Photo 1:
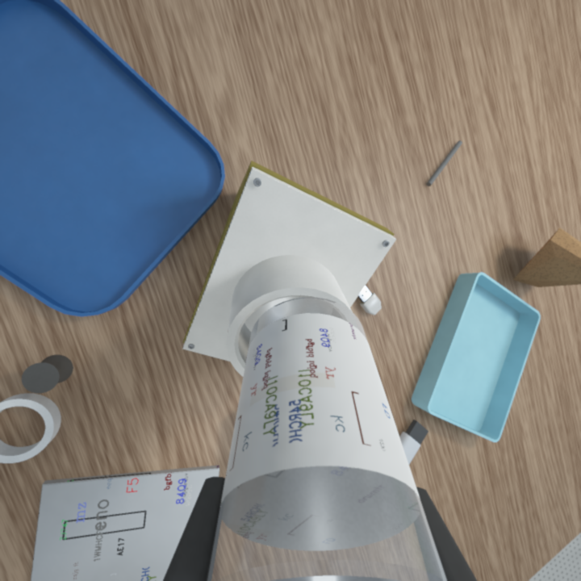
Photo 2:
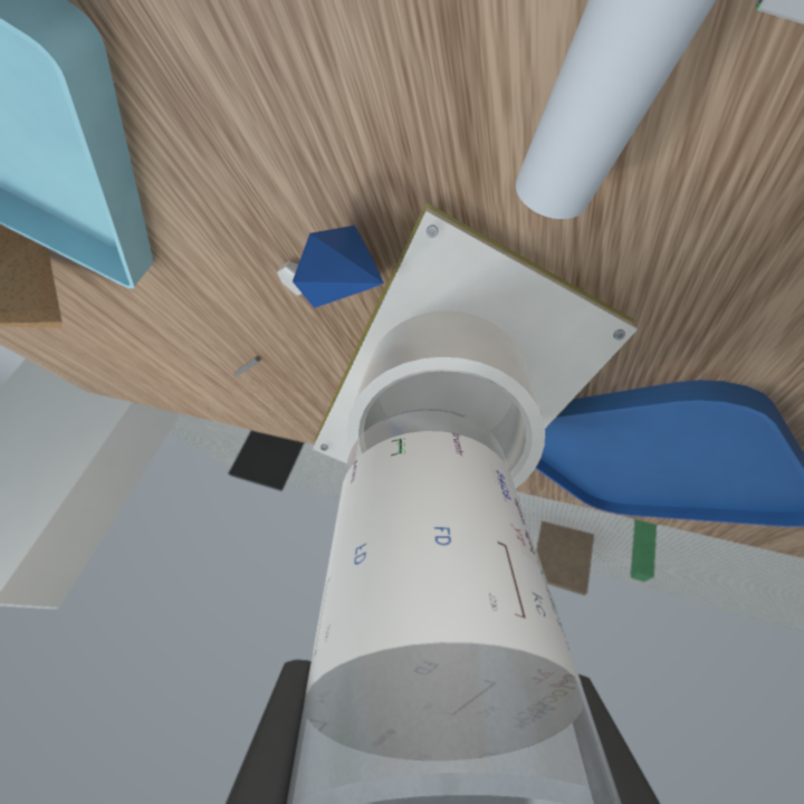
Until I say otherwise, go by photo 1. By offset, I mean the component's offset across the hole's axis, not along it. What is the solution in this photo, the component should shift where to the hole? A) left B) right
A
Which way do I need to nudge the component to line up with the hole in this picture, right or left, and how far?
Left, 8 mm
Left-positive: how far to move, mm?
8 mm
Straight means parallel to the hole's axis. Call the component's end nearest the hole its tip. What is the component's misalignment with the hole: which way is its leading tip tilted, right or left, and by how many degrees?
Right, 6 degrees
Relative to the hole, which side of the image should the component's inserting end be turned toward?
Left
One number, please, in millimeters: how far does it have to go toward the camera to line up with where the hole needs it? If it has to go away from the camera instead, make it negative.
-7 mm
